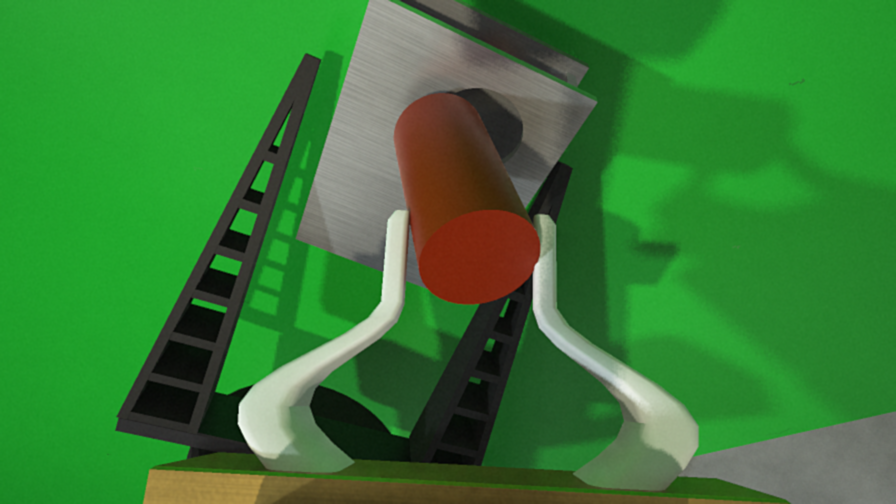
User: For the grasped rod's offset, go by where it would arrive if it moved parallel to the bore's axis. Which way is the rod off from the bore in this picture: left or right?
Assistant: left

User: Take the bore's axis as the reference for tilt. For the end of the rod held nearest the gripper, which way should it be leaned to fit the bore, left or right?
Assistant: left

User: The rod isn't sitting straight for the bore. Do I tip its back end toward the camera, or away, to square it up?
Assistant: Away

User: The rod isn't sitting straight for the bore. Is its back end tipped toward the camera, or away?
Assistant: Toward
